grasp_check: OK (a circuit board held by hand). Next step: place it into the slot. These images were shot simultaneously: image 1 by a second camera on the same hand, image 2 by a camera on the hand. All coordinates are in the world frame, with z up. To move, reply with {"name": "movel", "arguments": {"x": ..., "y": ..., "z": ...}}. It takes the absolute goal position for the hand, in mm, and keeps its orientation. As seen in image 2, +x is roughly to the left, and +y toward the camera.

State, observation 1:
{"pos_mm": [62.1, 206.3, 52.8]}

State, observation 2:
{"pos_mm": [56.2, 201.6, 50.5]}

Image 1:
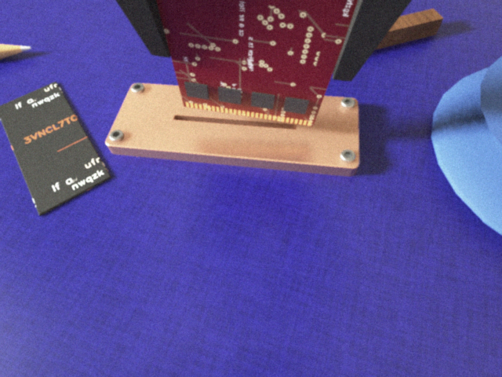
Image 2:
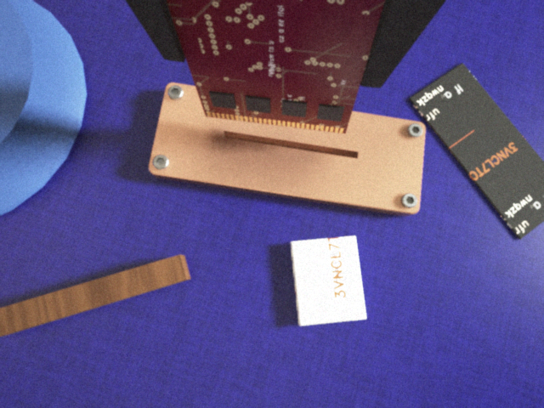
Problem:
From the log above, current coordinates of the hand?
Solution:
[56.2, 201.6, 50.5]
